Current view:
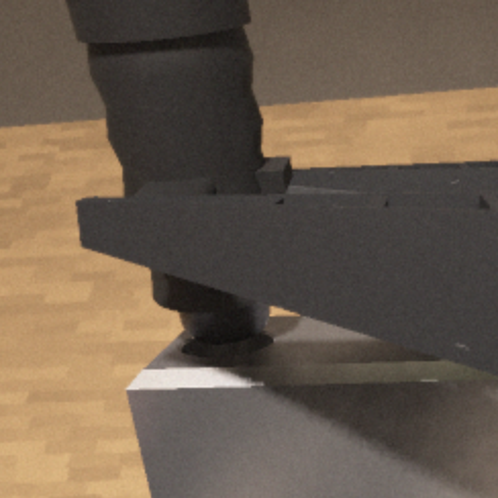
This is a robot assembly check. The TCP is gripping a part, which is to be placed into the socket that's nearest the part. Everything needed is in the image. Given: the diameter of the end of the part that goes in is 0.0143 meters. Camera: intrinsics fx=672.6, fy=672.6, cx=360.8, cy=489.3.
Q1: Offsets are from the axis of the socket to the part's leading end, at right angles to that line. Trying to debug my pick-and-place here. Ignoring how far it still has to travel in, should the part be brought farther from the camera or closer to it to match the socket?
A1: Closer
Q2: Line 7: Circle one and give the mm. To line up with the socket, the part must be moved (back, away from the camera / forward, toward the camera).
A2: Forward, toward the camera, 2.4 mm
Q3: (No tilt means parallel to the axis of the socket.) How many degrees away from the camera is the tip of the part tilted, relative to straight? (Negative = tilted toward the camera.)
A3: 10°
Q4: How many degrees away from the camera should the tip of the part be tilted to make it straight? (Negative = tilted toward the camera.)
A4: -10°
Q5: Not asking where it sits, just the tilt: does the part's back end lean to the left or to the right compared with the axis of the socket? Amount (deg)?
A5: Left, 3 degrees
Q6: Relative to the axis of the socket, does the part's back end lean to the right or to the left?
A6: Left
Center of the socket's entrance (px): x=227, y=342
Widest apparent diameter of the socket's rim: 92 px
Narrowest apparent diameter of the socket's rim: 25 px
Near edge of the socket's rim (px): x=229, y=355
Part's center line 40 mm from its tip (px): x=165, y=28
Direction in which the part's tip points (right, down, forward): [0.07, 0.76, 0.64]
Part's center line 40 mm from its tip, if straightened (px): x=183, y=27
